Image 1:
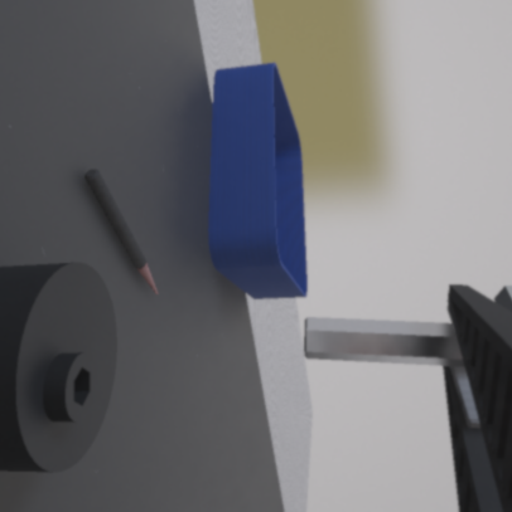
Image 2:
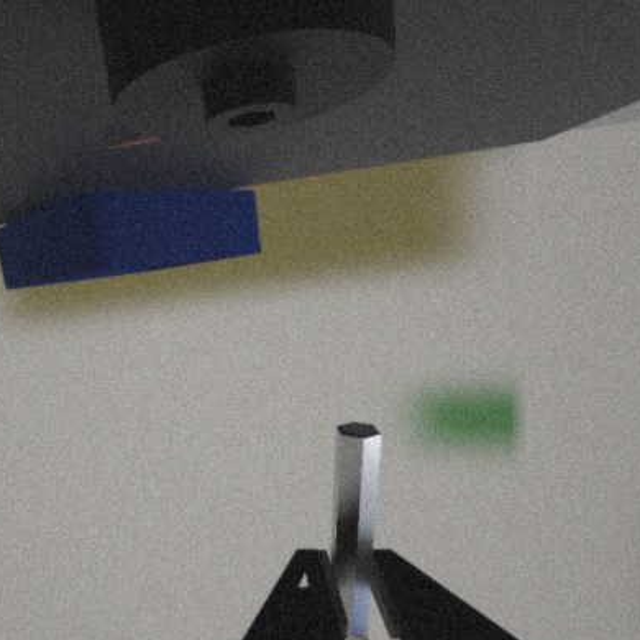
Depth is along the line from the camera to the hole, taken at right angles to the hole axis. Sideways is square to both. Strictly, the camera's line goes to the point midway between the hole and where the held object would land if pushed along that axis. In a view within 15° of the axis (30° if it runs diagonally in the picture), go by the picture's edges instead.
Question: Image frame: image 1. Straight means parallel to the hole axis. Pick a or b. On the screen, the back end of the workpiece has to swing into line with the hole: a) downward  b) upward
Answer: b
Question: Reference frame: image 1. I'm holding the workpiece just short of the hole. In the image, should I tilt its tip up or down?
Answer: Down
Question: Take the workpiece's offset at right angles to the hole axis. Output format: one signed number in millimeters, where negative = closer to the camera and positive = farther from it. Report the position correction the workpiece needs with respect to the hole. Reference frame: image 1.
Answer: 10.7
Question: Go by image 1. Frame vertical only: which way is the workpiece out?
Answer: Toward the top
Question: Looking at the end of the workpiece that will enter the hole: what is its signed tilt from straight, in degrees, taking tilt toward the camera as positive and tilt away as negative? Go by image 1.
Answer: 6°
